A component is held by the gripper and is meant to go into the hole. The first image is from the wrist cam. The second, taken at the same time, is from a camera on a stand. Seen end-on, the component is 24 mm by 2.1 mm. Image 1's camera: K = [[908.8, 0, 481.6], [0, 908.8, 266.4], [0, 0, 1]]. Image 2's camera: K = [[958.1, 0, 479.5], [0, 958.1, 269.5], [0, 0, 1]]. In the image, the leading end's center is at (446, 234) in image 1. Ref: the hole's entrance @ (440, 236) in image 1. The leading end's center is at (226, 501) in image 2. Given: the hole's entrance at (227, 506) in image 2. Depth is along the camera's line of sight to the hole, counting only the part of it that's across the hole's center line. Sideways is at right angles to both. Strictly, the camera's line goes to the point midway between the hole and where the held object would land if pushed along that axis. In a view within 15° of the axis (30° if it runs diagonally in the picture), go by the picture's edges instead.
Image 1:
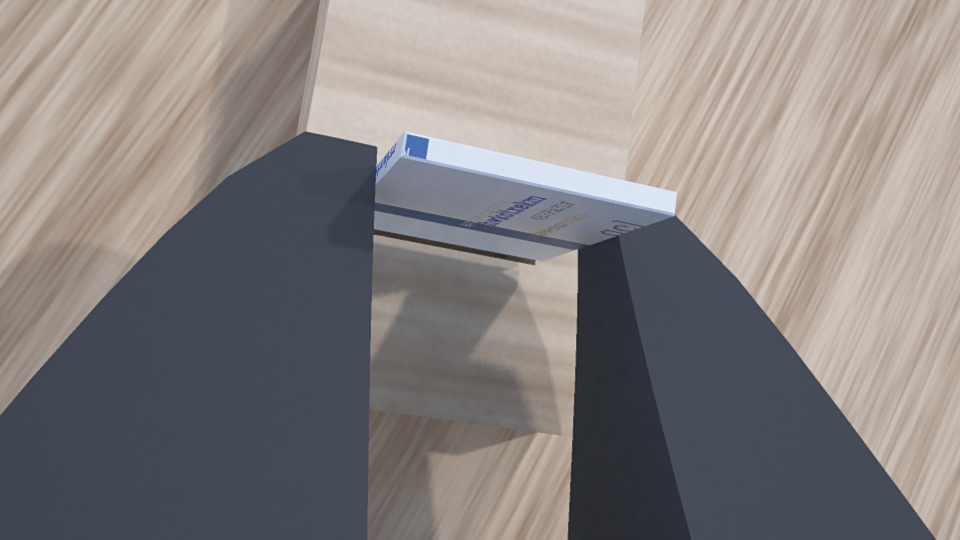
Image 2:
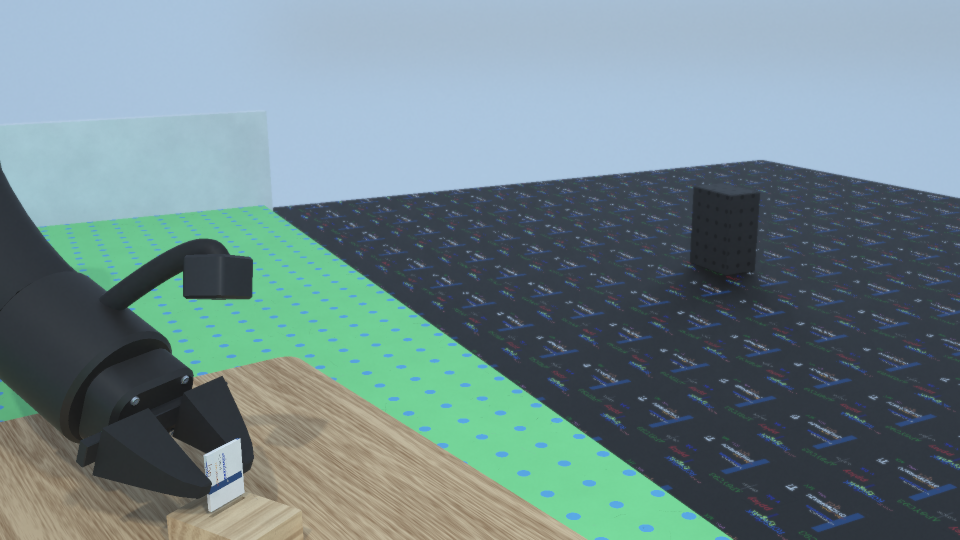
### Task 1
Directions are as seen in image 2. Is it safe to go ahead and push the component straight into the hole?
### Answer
Yes. It's lined up and straight, so slide it straight in.

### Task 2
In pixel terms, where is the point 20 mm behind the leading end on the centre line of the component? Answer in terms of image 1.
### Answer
(500, 202)

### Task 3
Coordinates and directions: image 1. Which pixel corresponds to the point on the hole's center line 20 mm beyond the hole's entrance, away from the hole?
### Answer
(492, 206)

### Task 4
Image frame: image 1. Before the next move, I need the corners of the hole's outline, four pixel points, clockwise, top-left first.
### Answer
(339, 205), (537, 244), (535, 265), (335, 227)

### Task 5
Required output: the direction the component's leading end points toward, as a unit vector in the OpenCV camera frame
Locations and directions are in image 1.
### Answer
[-0.29, 0.12, 0.95]

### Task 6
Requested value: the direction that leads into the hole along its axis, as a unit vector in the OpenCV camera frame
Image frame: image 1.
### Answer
[-0.30, 0.12, 0.95]

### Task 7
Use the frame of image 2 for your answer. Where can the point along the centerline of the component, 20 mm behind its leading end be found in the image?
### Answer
(224, 467)

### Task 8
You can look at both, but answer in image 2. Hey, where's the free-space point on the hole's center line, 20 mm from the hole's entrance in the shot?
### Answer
(224, 472)

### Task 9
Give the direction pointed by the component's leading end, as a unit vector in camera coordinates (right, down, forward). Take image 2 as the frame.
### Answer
[0.00, 0.97, 0.26]

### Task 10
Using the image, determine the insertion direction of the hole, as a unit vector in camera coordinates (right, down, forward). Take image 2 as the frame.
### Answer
[0.01, 0.96, 0.27]

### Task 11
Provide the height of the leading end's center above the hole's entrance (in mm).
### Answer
3 mm

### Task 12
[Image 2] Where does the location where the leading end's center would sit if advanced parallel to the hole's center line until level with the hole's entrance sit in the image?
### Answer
(227, 506)

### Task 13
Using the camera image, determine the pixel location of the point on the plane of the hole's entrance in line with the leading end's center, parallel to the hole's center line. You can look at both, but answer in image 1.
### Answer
(440, 237)

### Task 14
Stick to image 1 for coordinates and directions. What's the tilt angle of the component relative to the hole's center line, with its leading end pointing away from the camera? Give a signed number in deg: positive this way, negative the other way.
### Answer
0
